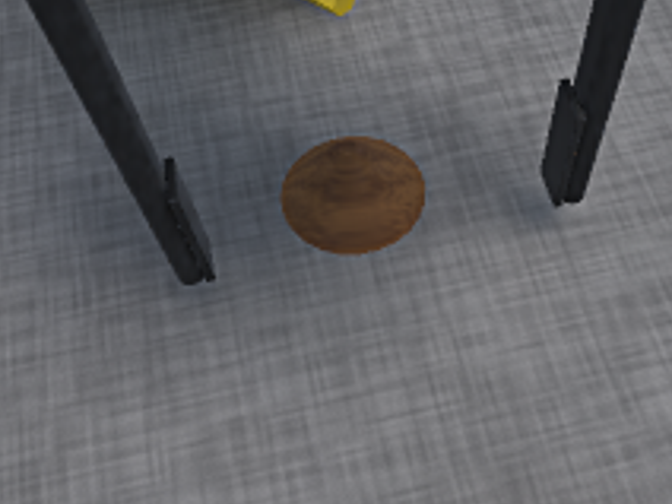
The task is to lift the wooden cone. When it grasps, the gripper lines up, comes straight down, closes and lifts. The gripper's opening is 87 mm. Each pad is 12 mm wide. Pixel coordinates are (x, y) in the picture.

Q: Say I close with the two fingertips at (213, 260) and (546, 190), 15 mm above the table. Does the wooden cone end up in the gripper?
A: No
